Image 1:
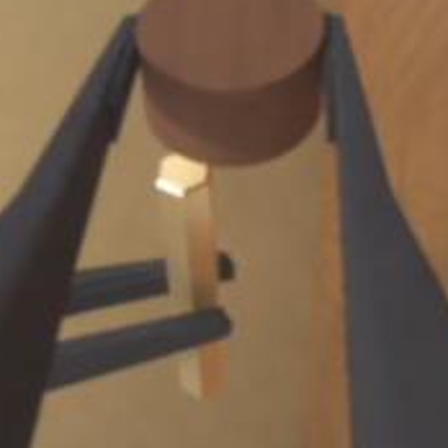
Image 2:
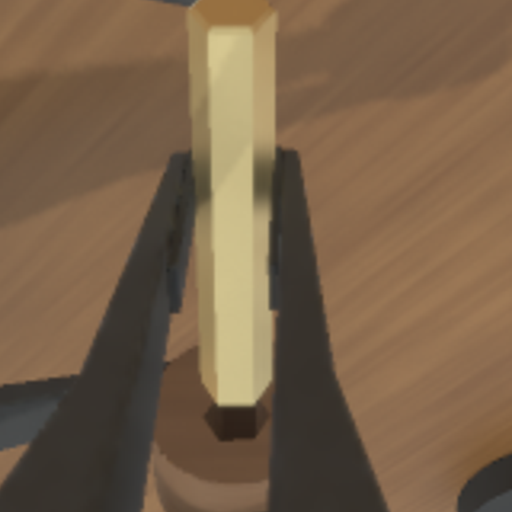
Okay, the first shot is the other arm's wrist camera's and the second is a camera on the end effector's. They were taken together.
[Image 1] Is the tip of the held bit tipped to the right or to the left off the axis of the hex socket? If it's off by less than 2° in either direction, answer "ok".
ok

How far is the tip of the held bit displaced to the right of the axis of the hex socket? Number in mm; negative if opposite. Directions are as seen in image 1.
-6.9

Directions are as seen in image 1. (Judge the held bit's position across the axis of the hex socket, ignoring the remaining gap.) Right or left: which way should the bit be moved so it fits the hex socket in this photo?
right

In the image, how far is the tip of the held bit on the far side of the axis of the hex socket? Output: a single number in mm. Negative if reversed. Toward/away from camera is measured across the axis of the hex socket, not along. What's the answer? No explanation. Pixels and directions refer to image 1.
1.7

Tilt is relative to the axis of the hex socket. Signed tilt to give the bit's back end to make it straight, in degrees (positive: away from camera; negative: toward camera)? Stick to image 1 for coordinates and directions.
-2°

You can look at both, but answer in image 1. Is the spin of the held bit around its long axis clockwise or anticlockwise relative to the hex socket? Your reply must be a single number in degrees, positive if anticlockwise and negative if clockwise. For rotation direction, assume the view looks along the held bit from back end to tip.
0
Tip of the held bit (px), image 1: [183, 170]
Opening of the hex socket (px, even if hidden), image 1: [222, 101]
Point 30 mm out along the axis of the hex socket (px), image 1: [229, 226]
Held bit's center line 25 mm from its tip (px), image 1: [192, 260]
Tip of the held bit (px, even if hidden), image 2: [236, 382]
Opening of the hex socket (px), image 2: [236, 415]
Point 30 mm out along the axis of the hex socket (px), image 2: [227, 278]
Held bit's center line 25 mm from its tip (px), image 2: [234, 257]
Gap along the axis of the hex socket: 16.7 mm
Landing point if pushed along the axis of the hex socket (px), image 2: [241, 456]
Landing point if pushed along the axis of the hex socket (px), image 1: [177, 97]
